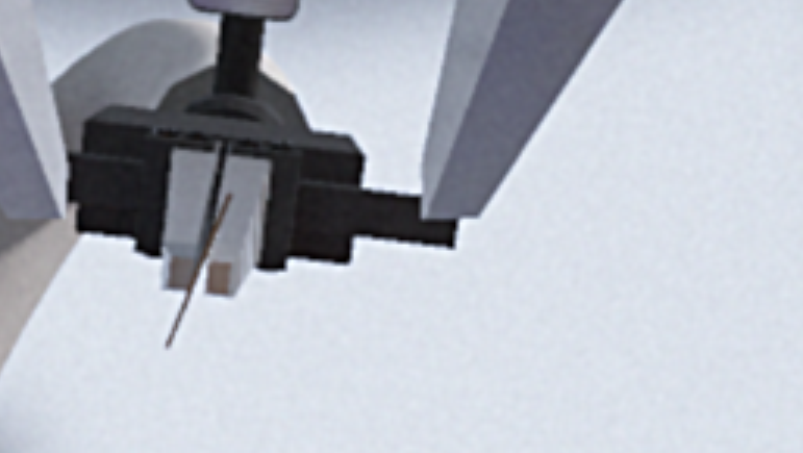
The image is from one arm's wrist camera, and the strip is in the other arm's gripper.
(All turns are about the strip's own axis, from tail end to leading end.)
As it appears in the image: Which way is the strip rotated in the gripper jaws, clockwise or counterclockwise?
clockwise

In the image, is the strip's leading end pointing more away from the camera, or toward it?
toward

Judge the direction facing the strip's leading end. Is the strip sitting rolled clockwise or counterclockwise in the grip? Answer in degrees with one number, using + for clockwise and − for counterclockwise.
+16

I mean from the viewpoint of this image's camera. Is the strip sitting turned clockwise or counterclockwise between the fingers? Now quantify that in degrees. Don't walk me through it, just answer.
clockwise, 16°
